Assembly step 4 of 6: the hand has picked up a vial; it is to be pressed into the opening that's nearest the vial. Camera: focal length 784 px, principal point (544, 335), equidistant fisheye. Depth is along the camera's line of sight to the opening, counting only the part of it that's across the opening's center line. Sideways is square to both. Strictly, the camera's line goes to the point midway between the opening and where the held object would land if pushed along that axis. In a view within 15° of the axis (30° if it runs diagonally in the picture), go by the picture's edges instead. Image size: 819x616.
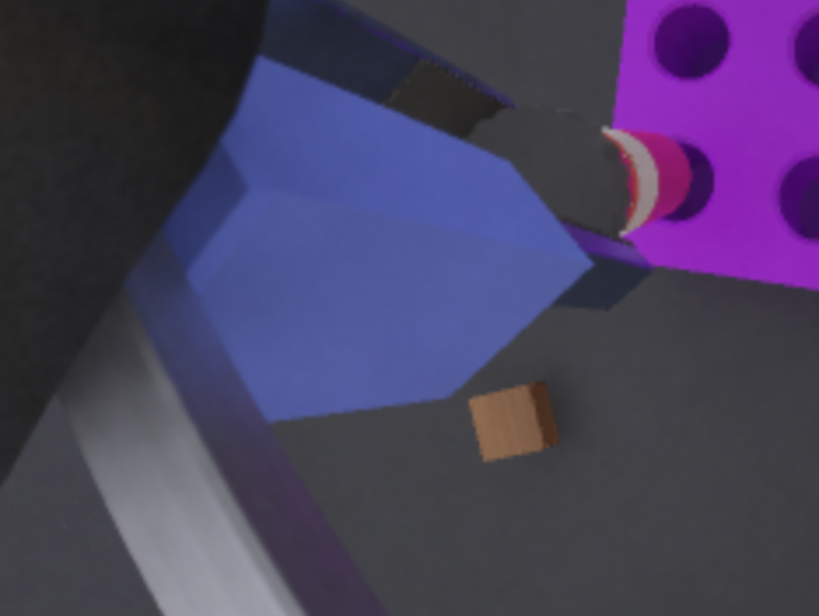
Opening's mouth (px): (673, 180)
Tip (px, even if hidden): (648, 175)
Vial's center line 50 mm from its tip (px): (610, 182)
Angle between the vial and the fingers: 14°
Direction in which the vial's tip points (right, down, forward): [0.33, -0.23, 0.92]
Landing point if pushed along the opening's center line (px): (671, 184)

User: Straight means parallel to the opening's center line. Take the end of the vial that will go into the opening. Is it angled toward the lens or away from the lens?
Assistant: Away from the lens

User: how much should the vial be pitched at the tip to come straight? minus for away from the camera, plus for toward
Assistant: +11°

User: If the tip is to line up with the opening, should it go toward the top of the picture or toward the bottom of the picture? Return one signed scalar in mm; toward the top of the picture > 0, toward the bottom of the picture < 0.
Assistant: 1.6

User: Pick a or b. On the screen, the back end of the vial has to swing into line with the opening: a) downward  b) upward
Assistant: b

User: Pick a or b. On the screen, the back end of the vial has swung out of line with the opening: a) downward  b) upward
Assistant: a
